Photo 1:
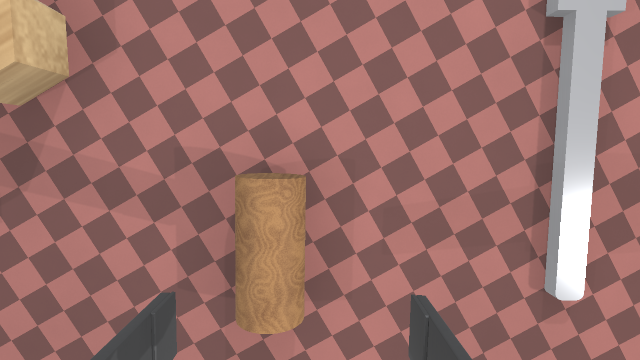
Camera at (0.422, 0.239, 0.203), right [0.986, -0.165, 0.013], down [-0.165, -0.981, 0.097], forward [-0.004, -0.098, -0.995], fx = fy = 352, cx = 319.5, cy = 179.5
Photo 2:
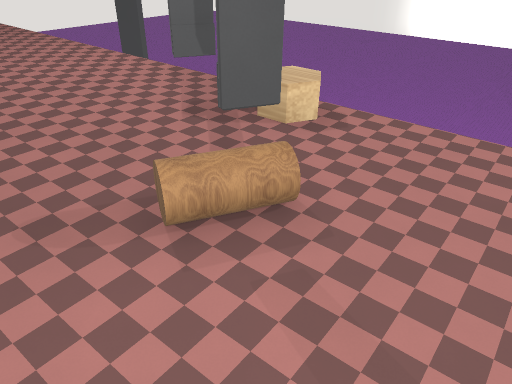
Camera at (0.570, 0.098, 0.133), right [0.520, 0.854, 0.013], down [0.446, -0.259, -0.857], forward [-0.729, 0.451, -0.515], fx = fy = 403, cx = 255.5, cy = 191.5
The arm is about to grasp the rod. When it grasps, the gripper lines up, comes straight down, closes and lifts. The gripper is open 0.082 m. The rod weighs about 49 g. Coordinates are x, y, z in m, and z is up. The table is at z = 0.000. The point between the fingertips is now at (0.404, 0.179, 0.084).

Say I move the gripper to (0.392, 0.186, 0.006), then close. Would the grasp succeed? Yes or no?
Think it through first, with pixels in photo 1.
Open fingertips: (208, 246) and (351, 248)
Their height above the table: 0.006 m
Way in: clear.
The fingers overlap it by 0.031 m from their tips.
Width at the pads: 0.036 m
Once gripped, the pads press on it head-on.
Weight: about 49 g
Center of mass: (270, 247), 0.004 m horizontally from the middle of where it's gripped
The pads can hold that.
Answer: Yes
